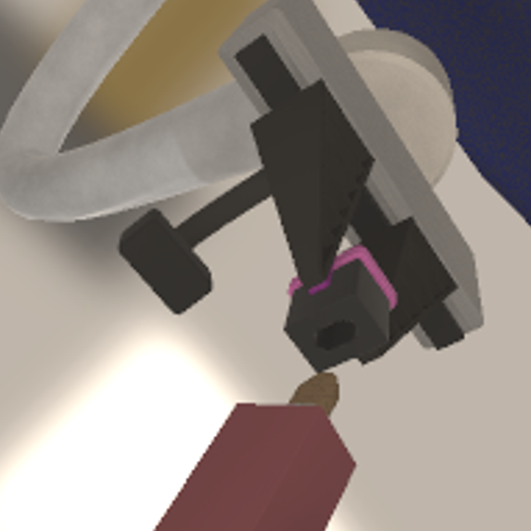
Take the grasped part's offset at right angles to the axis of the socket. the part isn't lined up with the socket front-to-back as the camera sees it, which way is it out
forward, toward the camera

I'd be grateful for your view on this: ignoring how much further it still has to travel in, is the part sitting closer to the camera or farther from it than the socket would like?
closer

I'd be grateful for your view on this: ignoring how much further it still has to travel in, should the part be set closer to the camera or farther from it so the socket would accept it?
farther

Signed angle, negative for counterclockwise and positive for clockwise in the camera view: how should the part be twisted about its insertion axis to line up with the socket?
-8.9°

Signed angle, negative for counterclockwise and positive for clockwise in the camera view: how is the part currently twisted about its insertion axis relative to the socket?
8.9°

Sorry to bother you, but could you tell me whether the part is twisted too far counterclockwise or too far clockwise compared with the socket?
Clockwise

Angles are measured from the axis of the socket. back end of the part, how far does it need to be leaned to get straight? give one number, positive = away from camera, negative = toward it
-13.9°

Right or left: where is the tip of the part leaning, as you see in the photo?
right

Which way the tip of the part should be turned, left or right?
It should be turned to the left.
